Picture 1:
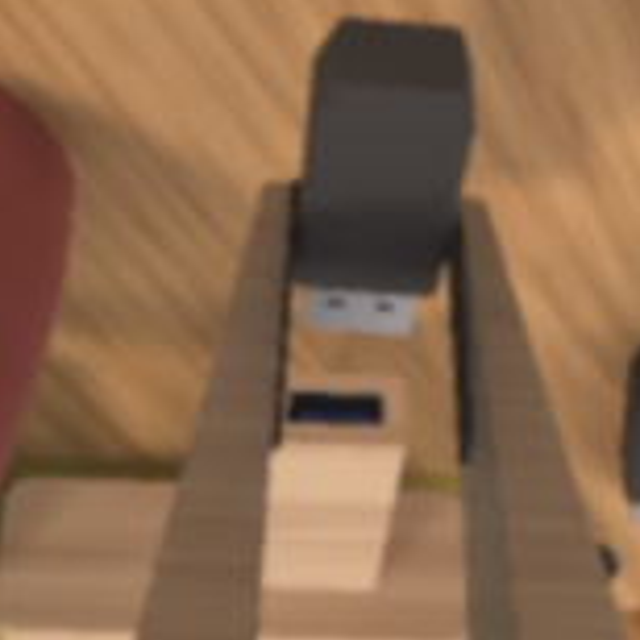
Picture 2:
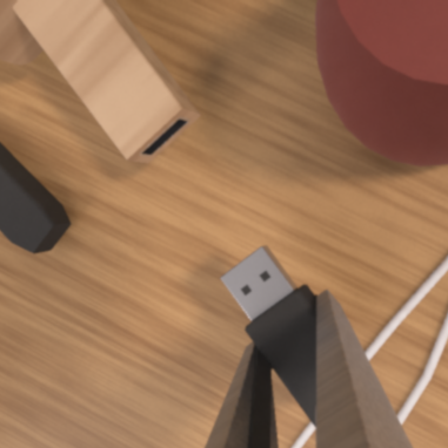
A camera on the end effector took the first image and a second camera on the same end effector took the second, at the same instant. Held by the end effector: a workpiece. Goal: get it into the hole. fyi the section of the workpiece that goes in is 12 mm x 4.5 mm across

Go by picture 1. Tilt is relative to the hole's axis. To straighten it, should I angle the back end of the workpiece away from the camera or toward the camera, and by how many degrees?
Away from the camera, 2 degrees

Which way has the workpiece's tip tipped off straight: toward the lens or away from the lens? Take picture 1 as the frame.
Away from the lens, by 2°.

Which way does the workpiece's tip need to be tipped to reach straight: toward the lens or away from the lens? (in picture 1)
Toward the lens, by 2°.

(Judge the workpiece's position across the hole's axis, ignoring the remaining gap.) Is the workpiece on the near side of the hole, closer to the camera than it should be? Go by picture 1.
Yes

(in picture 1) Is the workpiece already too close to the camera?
Yes

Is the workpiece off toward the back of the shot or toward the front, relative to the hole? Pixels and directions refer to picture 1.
Toward the front
